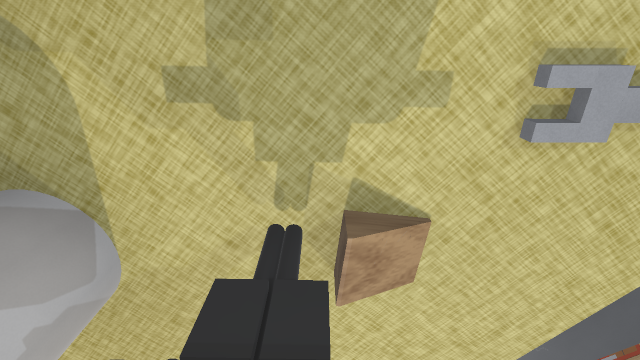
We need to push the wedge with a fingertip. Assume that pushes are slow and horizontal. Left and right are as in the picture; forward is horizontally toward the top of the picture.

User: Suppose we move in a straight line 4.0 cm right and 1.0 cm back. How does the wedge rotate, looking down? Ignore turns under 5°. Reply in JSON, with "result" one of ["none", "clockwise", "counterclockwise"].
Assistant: {"result": "clockwise"}

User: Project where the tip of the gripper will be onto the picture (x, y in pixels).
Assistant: (368, 250)

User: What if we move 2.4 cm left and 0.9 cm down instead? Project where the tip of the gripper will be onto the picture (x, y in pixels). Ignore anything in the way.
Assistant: (238, 221)

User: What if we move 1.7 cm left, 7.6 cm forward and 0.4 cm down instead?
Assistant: (233, 57)

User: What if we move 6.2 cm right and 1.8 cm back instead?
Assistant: (413, 263)
